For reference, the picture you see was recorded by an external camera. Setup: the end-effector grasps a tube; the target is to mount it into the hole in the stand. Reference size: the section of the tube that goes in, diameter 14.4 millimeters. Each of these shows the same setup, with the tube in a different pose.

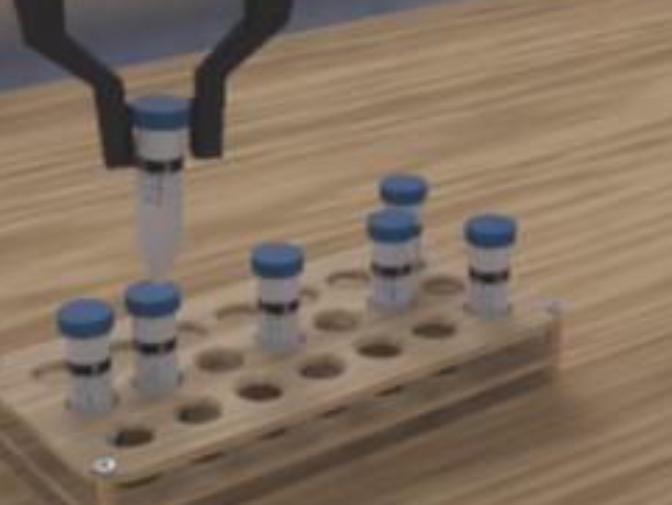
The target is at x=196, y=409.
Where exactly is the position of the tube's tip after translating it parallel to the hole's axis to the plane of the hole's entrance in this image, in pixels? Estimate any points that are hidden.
x=165, y=403
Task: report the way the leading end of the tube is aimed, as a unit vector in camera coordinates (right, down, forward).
[-0.04, 0.92, 0.38]

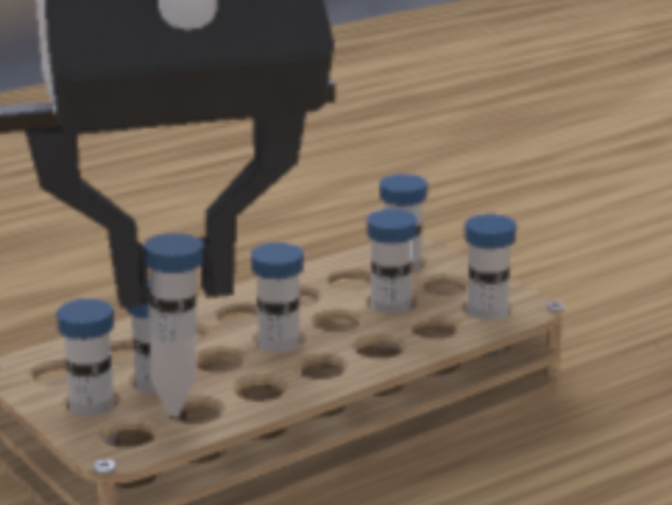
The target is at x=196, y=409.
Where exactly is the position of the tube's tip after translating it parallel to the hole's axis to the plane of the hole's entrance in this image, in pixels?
x=173, y=414
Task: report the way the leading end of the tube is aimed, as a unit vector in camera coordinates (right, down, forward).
[-0.02, 0.92, 0.39]

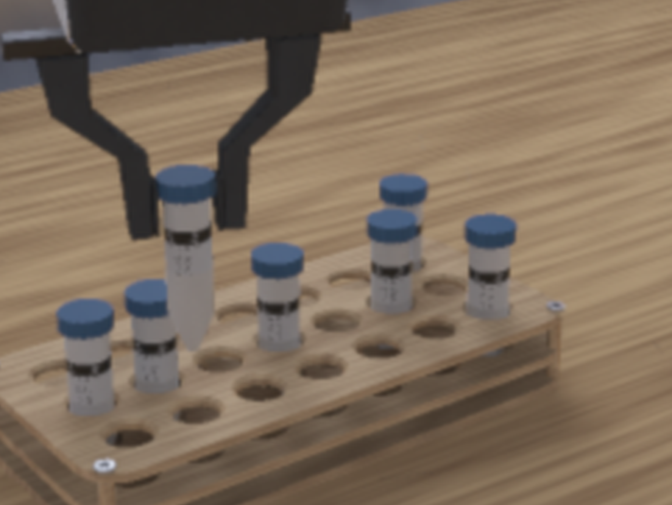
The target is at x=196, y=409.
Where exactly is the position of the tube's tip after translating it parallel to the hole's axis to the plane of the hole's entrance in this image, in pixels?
x=196, y=409
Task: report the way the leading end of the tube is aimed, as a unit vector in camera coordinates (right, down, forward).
[0.03, 0.92, 0.40]

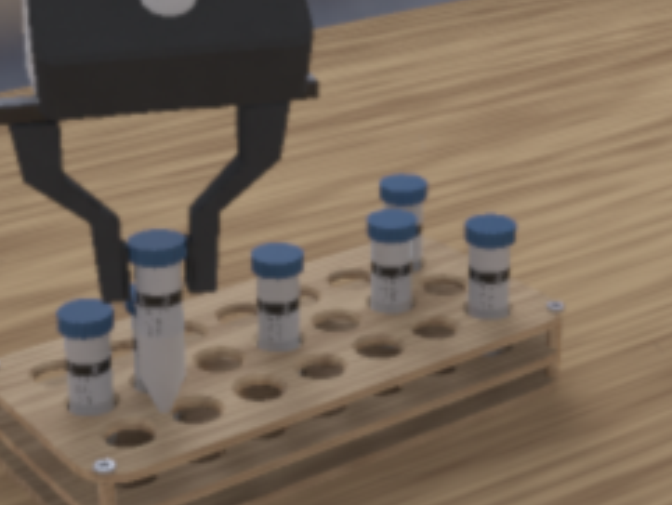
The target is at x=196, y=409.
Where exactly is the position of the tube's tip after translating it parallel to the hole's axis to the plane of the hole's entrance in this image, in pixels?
x=165, y=413
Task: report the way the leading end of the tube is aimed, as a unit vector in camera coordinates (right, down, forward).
[0.02, 0.93, 0.36]

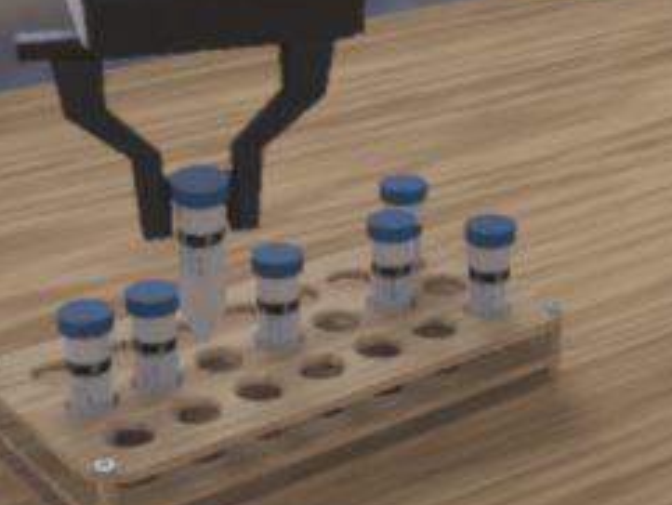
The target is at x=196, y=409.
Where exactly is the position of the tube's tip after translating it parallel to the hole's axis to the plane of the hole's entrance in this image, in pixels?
x=206, y=400
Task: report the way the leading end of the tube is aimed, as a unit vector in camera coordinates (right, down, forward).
[0.00, 0.86, 0.50]

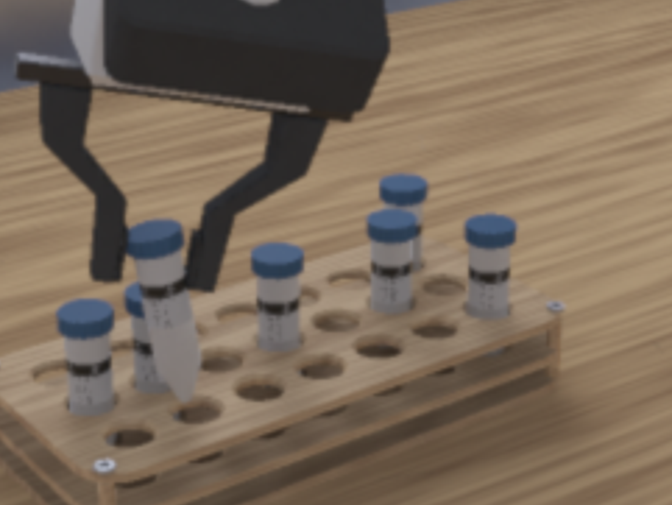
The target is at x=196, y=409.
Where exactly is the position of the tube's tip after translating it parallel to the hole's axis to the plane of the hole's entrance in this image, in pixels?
x=186, y=414
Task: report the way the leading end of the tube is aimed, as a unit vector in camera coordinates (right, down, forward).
[0.16, 0.92, 0.37]

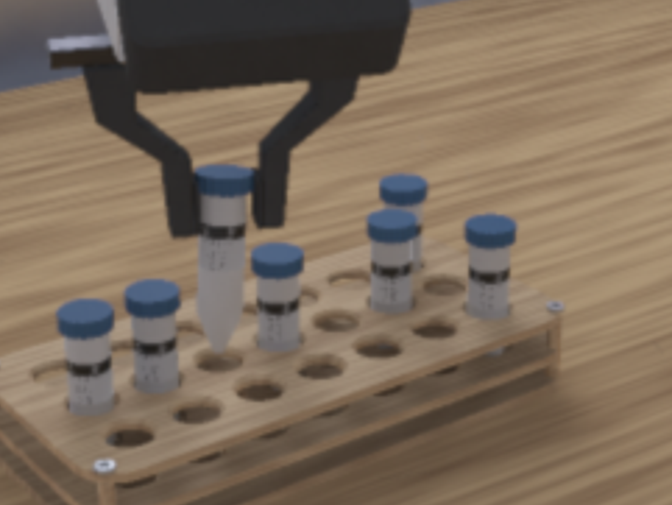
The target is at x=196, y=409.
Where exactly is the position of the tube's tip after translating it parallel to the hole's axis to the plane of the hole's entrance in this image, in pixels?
x=221, y=406
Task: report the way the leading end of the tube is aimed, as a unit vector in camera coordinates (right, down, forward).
[-0.04, 0.96, 0.29]

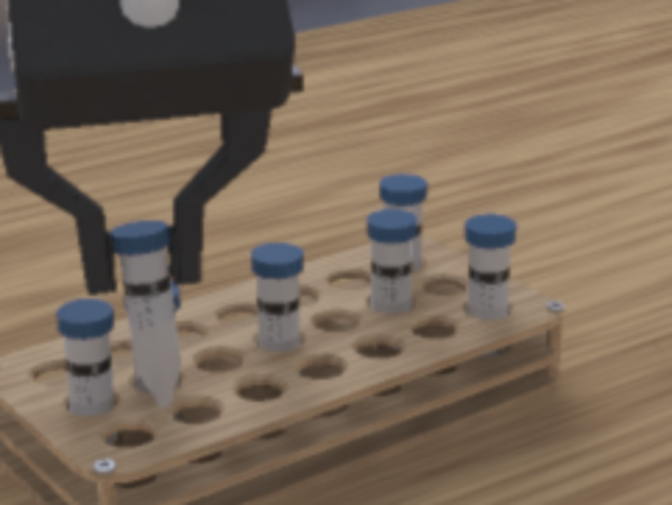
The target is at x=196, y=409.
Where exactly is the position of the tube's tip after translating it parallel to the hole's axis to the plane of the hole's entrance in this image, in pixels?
x=165, y=414
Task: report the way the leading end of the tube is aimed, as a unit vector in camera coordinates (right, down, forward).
[0.12, 0.95, 0.28]
